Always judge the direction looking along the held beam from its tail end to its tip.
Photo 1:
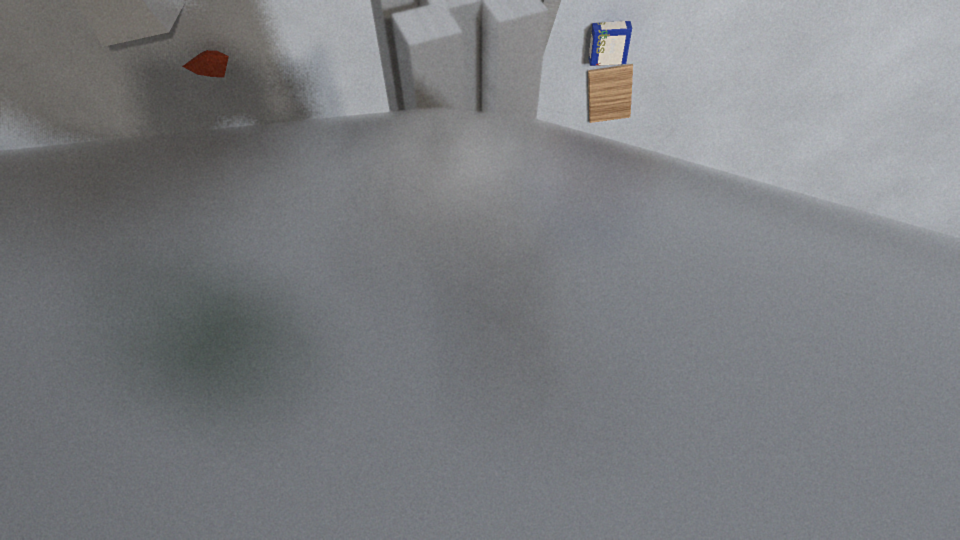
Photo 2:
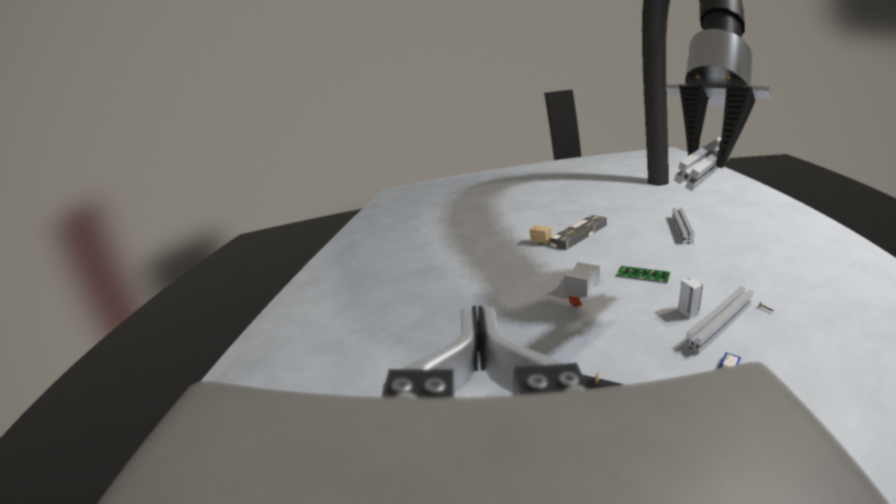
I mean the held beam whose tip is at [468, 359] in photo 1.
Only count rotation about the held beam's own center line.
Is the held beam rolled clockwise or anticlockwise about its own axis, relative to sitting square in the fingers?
anticlockwise
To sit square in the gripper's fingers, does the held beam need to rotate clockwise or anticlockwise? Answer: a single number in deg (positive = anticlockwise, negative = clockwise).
-23
